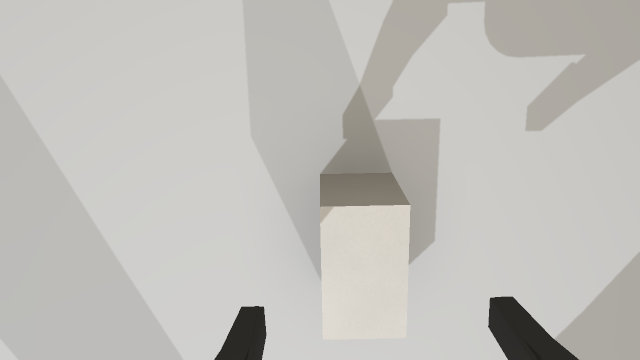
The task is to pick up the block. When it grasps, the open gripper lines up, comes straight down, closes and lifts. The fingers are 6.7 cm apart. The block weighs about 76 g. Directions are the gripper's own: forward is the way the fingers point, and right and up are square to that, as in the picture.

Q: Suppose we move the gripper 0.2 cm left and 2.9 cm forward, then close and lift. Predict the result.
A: The fingers miss it, and close on air.
